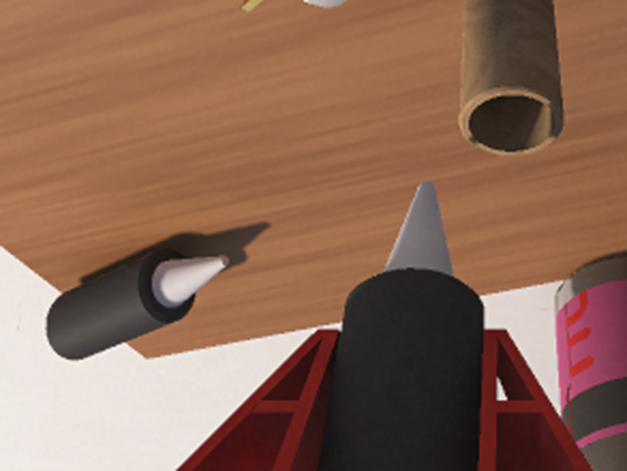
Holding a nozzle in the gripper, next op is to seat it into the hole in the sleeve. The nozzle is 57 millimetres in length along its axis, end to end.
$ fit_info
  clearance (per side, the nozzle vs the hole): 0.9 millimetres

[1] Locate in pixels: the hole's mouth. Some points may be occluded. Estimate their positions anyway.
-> (511, 124)
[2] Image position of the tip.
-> (426, 186)
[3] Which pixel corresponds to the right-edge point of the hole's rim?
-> (555, 124)
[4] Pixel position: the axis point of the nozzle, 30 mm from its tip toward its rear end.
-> (408, 387)
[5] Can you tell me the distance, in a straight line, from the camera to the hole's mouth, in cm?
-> 12.8 cm
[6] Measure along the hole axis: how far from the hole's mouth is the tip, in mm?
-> 7.1 mm
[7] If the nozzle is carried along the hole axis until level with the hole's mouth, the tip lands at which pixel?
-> (429, 148)
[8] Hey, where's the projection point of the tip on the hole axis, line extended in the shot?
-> (512, 161)
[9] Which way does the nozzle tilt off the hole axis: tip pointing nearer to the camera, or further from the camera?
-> further
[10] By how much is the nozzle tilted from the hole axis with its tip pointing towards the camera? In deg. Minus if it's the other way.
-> -3
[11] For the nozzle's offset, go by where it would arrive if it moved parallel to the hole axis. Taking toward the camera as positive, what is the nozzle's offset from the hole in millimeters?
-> -6.3 mm
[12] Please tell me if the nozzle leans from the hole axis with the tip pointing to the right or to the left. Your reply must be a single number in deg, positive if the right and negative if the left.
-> 1
